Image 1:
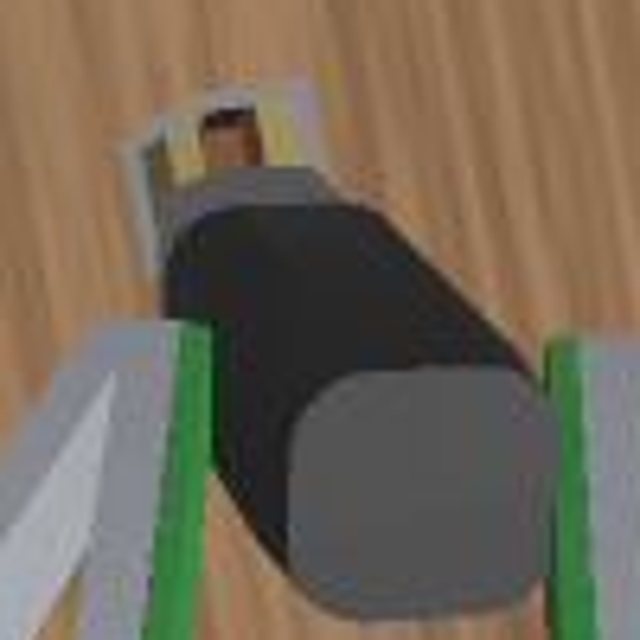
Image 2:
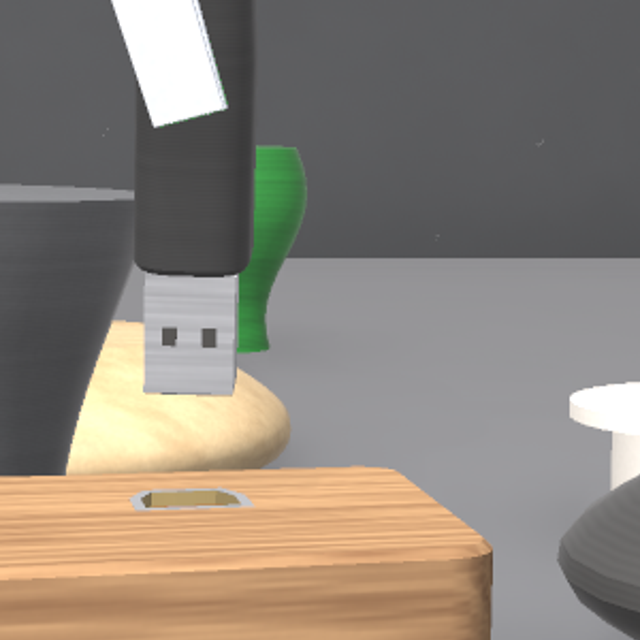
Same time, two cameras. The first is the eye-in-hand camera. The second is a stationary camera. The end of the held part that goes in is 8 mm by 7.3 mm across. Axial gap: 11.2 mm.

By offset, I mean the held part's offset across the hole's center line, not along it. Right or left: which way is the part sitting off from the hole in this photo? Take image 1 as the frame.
right

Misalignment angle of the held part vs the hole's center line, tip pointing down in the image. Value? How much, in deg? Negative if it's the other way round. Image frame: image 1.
1

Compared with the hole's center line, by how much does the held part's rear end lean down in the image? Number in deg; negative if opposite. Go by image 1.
-1

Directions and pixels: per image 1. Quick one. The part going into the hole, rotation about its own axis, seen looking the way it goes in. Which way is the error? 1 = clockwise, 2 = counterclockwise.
1

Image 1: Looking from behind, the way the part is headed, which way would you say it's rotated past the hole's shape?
Clockwise.

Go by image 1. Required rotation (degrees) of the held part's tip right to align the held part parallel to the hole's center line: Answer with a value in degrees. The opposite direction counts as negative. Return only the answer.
14

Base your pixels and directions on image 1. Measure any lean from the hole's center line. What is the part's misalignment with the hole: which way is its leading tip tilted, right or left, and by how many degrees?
Left, 14 degrees

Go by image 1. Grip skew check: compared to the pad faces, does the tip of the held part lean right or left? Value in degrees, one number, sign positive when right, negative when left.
-14
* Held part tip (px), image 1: (232, 248)
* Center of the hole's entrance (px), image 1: (229, 193)
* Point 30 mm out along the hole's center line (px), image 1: (190, 369)
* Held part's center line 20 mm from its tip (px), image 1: (323, 364)
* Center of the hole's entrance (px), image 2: (189, 499)
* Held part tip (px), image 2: (192, 381)
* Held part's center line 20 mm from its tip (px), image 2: (195, 174)
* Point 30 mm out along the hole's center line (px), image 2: (194, 179)
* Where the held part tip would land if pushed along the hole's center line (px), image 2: (189, 500)
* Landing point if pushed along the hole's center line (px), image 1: (244, 191)

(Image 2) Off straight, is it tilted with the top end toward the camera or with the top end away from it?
Top toward

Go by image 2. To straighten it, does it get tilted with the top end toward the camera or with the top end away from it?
Top away
